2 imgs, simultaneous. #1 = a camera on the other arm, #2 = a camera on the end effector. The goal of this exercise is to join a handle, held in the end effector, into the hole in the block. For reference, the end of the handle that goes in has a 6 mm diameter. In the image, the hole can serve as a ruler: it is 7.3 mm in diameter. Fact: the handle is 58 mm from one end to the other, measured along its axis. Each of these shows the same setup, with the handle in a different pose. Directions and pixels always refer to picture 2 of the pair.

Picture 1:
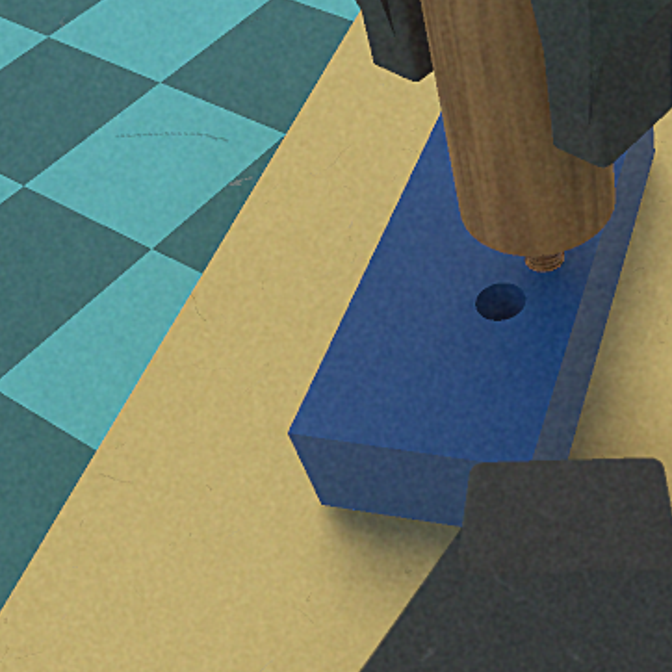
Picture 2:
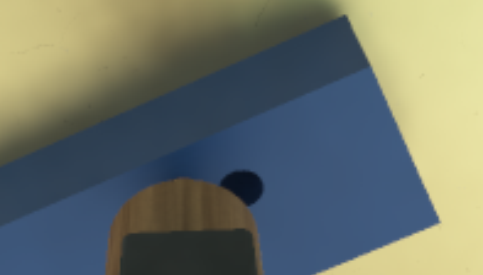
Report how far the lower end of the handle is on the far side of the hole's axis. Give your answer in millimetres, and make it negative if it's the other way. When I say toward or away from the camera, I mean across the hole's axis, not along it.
-2
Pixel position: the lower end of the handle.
(182, 192)
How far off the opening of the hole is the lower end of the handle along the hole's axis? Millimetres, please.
1 mm

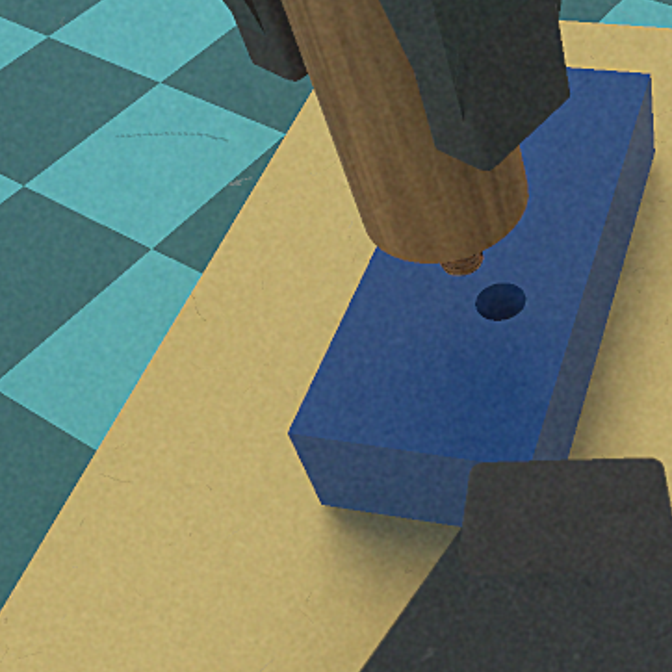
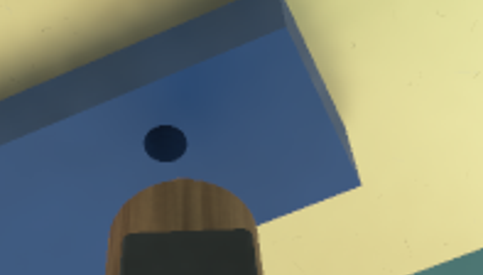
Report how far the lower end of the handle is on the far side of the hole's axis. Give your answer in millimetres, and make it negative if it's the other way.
2
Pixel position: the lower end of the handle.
(182, 192)
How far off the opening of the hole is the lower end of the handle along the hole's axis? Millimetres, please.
10 mm

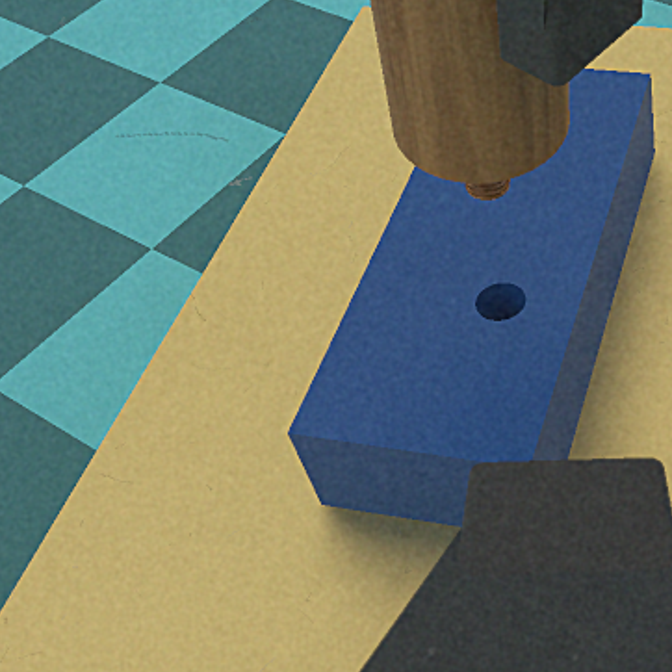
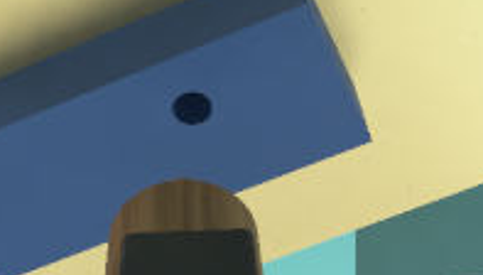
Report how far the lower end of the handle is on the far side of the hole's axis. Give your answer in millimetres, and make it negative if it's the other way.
0
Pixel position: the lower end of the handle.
(182, 192)
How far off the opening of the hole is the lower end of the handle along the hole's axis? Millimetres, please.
21 mm

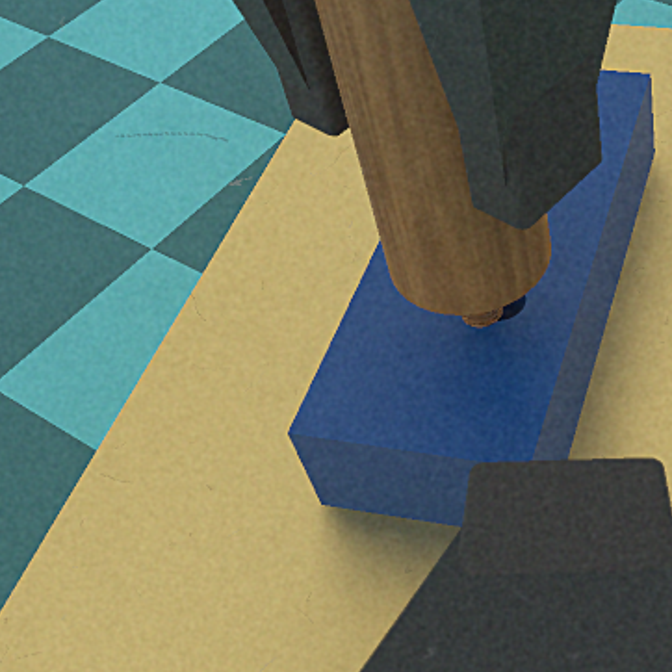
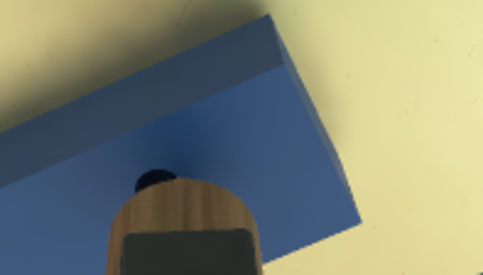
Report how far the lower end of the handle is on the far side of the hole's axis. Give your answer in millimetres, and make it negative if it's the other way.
0
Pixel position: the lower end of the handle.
(182, 192)
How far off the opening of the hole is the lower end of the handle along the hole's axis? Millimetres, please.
1 mm
